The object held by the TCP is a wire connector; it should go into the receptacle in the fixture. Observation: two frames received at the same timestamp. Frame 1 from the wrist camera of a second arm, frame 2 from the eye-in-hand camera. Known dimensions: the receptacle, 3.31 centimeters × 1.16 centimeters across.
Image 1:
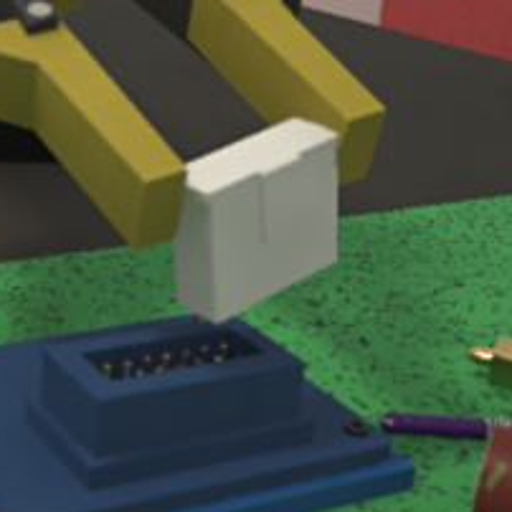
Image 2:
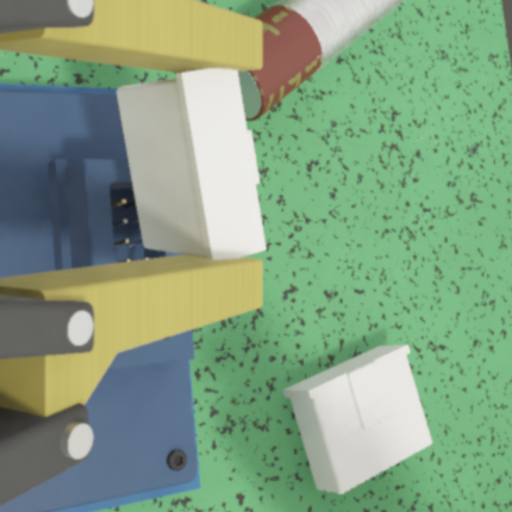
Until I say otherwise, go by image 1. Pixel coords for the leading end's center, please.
(258, 281)
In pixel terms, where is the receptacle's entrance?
(173, 353)
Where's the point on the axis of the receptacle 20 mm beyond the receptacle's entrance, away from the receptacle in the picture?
(181, 251)
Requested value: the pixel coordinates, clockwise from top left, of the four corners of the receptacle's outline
(78, 353), (230, 327), (267, 353), (109, 381)
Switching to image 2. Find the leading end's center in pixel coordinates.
(153, 164)
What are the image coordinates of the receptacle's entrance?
(141, 260)
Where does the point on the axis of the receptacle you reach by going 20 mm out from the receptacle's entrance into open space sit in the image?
(185, 250)
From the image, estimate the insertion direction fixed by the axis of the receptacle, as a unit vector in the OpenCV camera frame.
[-0.53, 0.18, 0.83]
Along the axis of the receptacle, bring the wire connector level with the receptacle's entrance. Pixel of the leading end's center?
(130, 173)
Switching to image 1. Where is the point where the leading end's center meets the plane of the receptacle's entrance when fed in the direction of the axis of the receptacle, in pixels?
(252, 337)
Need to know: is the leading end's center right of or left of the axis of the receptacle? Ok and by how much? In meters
Right, 0.0142 m
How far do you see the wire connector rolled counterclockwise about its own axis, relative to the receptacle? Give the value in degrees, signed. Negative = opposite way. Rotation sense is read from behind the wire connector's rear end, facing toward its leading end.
11
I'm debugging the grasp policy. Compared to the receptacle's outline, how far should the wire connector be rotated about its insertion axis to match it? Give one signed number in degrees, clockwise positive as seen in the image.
11°
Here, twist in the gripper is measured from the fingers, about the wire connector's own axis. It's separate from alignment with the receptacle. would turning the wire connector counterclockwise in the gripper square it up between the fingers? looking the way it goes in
no
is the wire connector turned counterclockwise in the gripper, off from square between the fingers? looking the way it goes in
yes
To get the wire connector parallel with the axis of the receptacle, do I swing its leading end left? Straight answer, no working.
Yes
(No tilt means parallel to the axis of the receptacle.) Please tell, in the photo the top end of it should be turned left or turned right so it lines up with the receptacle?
right
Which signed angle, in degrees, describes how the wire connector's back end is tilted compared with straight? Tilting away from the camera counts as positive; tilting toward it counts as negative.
-8°
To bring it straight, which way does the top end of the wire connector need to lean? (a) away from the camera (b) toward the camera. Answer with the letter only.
a
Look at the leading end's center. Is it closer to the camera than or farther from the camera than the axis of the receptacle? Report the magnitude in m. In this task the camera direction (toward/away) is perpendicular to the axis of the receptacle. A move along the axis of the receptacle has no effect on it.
Farther, 0.0114 m
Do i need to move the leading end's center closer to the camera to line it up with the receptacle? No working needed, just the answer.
Yes
